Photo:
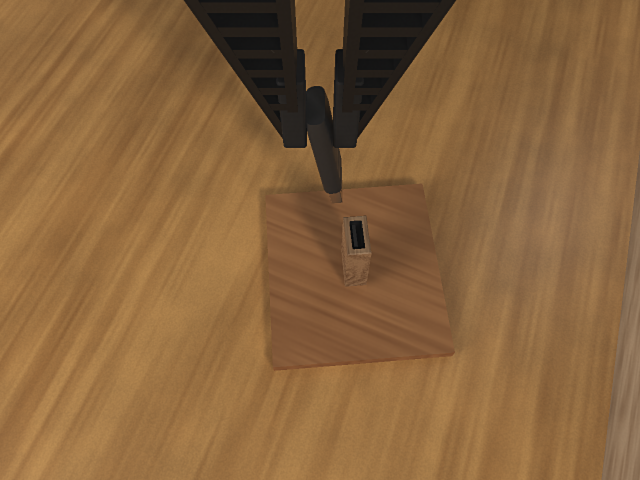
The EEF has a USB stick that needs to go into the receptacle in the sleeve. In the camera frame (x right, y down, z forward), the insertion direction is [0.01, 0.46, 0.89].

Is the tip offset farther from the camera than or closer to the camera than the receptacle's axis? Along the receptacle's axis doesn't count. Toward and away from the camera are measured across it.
Farther

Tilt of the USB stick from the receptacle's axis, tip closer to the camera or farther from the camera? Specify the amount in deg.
2.2° farther

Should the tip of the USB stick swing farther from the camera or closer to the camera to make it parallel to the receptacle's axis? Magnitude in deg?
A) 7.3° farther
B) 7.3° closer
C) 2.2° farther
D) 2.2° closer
D

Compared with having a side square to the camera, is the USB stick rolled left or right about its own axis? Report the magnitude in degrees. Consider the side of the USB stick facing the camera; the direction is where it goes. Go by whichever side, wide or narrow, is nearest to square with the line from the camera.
11.5° left

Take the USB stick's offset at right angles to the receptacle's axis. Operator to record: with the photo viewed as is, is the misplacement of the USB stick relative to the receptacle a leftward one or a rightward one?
Leftward

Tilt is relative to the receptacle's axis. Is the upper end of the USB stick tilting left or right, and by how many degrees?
Left, 8.3 degrees

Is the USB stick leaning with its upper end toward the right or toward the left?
Its upper end is leaning toward the left.

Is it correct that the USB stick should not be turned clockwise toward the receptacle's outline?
Yes

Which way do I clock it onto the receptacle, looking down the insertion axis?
Counterclockwise
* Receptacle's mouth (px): [357, 234]
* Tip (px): [336, 190]
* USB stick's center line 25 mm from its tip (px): [328, 155]
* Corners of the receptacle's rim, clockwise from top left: [349, 221], [361, 220], [365, 248], [352, 249]
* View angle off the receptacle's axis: 27.8°
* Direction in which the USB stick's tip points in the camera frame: [0.16, 0.43, 0.89]
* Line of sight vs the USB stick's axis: 31.2°
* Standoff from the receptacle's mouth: 3.3 mm
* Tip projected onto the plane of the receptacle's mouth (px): [336, 194]
